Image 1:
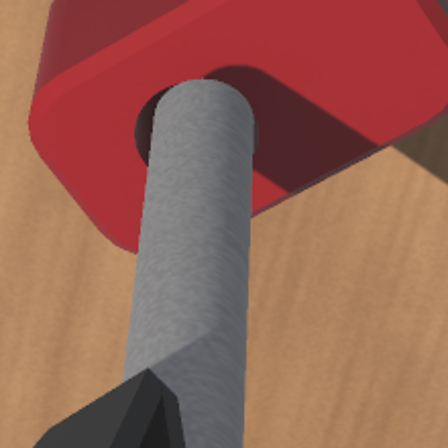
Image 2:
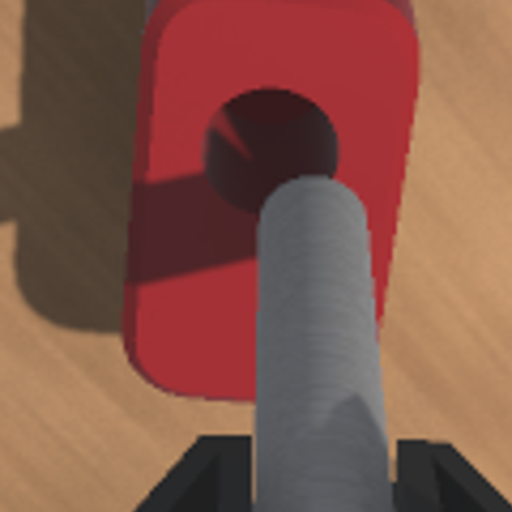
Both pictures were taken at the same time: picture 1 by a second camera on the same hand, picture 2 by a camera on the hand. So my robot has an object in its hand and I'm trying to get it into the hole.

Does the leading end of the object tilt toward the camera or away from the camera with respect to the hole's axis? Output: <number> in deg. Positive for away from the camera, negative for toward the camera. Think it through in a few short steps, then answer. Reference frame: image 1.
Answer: Leading end at (204, 118)
30 mm back along its center line: (190, 297)
If it were straight, that would be at (198, 289)
The difference has a component of 8.0 px away from the camera
At about 8.88 px/mm, that's 8.0 / 8.88 = 0.9 mm
Its rear end leans asin(0.9 / 30) = 2° that way, so its leading end points toward the camera
Final answer: -2
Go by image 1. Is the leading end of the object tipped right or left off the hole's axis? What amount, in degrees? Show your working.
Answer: Leading end at (204, 118)
30 mm back along its center line: (190, 297)
If it were straight, that would be at (198, 289)
The difference has a component of 7.9 px left
At about 10.88 px/mm, that's 7.9 / 10.88 = 0.7 mm
Its rear end leans asin(0.7 / 30) = 1° that way, so its leading end points right
Final answer: right, 1°
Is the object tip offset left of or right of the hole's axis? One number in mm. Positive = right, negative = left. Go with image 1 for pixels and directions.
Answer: 0.8
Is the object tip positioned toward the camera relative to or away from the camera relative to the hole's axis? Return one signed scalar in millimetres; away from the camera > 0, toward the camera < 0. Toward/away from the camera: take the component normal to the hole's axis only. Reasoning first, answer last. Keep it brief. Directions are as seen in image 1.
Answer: Image 1: leading end at (204, 118), hole at (196, 135)
Image 2: leading end at (313, 224), hole at (270, 153)
Let g be the gap along the axis, d the offset away from image 1's camera, and s the offset to the right in image 1
s ≈ 0.8 mm
In image 1 it looks -1.8 mm out along the axis: 0.53 g + 0.85 d = -1.8
In image 2 it looks 6.9 mm out along the axis: 0.42 g - 0.6 d + 0.69 s = 6.9
Solving: g = 6.4 mm, d = -6.1 mm
Final answer: -6.1
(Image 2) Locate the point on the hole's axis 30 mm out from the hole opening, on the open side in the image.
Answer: (271, 299)
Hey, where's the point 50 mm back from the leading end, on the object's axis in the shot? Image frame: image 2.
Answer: (323, 500)
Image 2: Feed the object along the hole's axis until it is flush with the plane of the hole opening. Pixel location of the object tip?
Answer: (311, 195)
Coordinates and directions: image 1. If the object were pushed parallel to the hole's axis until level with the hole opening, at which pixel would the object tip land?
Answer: (205, 87)
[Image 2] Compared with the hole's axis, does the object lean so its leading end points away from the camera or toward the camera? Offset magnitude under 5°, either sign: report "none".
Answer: none
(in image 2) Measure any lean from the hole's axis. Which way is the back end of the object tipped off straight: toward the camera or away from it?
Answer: The back end is tipped toward the camera.
